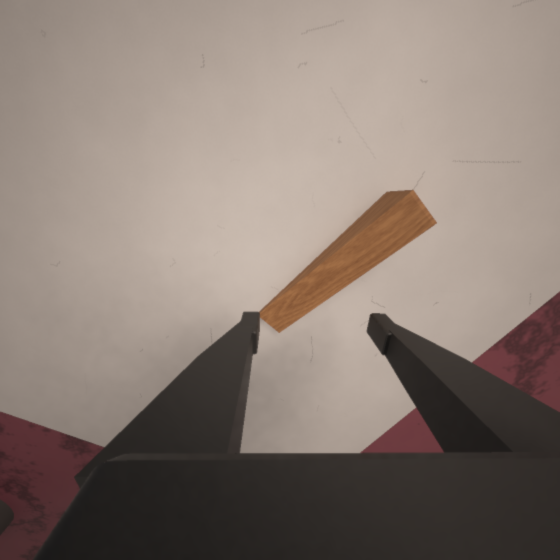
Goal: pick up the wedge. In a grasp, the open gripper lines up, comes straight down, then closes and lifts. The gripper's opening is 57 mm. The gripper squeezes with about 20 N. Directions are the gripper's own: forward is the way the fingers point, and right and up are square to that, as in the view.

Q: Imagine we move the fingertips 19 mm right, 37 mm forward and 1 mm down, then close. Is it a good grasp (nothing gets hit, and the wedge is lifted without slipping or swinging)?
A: No.
